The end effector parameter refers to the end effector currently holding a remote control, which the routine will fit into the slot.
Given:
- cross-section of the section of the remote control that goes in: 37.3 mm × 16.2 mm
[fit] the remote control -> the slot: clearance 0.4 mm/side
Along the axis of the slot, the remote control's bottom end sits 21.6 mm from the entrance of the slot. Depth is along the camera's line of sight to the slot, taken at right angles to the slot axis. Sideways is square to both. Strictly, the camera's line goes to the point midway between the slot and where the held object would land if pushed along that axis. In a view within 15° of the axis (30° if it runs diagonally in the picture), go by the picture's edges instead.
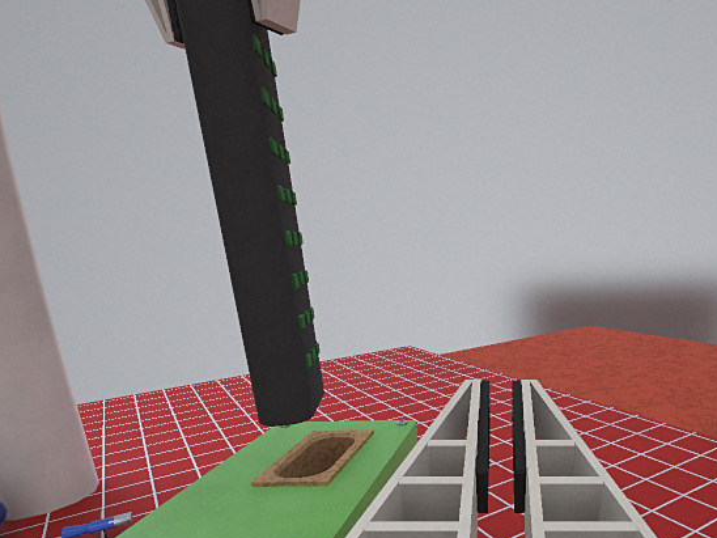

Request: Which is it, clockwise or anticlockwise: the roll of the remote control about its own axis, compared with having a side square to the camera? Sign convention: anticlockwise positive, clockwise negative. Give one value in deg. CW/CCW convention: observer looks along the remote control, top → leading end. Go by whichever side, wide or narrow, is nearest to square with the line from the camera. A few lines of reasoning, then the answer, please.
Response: Across its leading end, its midline runs from x=270, y=410 to x=317, y=405
Square to the camera, that would run from x=270, y=411 to x=318, y=403
So it's rolled about 12° clockwise
Final answer: -12

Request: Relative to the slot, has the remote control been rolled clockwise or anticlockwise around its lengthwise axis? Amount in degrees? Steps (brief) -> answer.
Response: Across its leading end, its midline runs from x=270, y=410 to x=317, y=405
Matched to the slot, that would run from x=273, y=408 to x=316, y=407
So it's rolled about 16° anticlockwise
Final answer: 16° anticlockwise

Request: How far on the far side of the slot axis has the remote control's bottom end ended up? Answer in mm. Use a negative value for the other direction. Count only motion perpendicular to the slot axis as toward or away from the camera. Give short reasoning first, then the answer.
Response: Leading end at x=294, y=407, slot at x=318, y=453
Gap along the axis ≈ 21.6 mm
Pushed straight in, it lands at x=305, y=467
Its miss has a component of 11.9 px nearer to the camera
Scale that way ≈ 1.03 px/mm
Offset = 11.9 / 1.03 = 11.6 mm
Final answer: -11.6

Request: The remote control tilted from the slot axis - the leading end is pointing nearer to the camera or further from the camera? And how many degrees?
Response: 0°

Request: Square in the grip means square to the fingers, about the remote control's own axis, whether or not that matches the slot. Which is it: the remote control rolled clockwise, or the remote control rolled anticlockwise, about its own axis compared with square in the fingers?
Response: Anticlockwise

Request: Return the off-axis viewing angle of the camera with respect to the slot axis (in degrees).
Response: 69

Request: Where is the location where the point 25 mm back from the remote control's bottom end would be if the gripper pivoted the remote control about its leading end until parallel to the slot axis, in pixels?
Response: x=281, y=332
